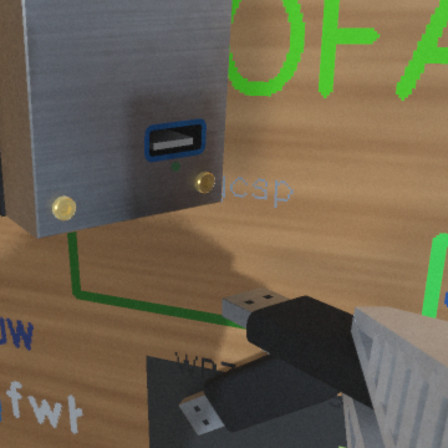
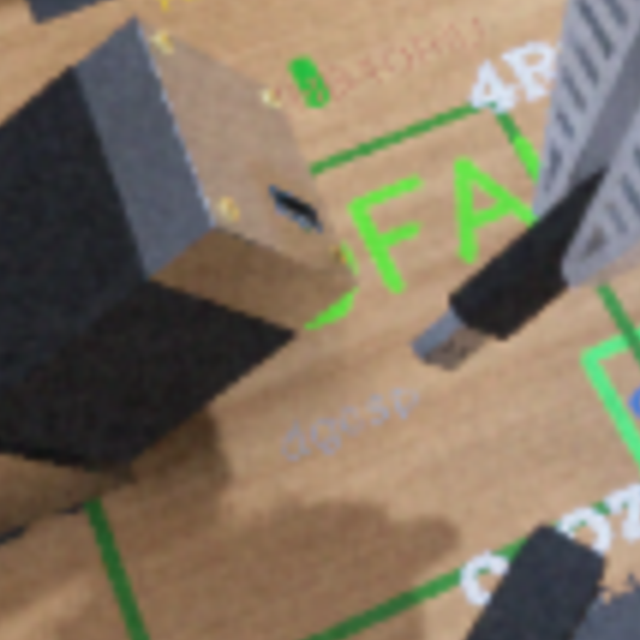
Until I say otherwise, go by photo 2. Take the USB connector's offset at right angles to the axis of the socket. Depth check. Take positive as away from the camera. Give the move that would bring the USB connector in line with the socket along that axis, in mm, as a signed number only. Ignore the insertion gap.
+8

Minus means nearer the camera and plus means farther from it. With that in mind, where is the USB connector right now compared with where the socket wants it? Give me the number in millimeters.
-8 mm

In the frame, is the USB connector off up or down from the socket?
down

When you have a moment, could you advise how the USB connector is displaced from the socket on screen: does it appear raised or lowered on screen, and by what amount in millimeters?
Lowered, 39 mm

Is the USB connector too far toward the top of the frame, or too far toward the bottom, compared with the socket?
Too far toward the bottom

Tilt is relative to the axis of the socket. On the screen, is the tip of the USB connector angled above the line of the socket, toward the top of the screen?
No

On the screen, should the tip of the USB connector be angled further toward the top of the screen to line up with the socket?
Yes

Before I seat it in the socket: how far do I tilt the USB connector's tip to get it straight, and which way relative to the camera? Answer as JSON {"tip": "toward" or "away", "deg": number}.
{"tip": "away", "deg": 2}

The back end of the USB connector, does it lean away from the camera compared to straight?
Yes

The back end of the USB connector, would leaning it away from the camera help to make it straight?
No
